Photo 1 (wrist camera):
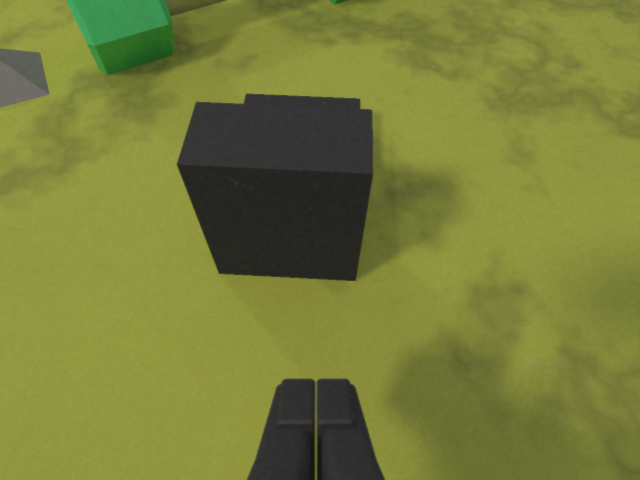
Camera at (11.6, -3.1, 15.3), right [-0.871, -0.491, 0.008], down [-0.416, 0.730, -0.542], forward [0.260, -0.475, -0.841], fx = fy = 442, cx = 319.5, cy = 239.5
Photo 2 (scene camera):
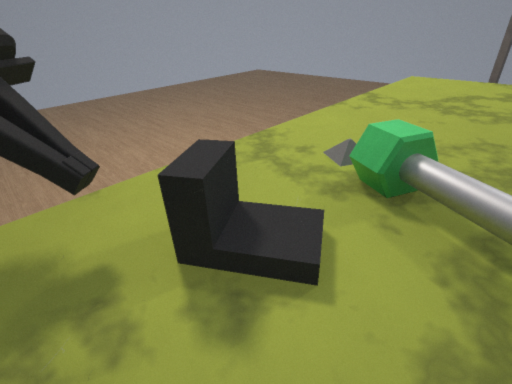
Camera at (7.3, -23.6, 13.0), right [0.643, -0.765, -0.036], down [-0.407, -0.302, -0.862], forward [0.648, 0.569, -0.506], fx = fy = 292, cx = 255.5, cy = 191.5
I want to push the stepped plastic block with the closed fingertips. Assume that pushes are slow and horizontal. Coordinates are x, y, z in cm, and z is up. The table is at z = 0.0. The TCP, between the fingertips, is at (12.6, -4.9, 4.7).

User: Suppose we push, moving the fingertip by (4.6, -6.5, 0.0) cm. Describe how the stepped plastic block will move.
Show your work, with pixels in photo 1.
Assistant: The push goes from (315, 416) to (291, 157).
In photo 1, it goes mostly up.
The center of mass is at (291, 182). Projected to the push's height, it's at (287, 133).
The push's line passes through the center of mass.
Pushing up, through the center of mass, slides it with almost no turn.
Answer: It slides along with almost no turn.
